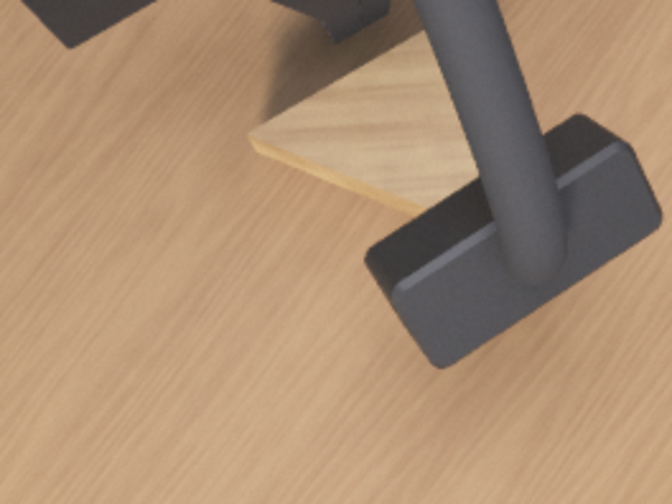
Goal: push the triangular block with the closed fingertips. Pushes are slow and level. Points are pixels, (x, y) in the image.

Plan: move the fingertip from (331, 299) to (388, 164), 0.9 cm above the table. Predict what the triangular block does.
It slides along with almost no turn.

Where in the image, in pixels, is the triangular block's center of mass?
(400, 132)

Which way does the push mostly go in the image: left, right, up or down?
up
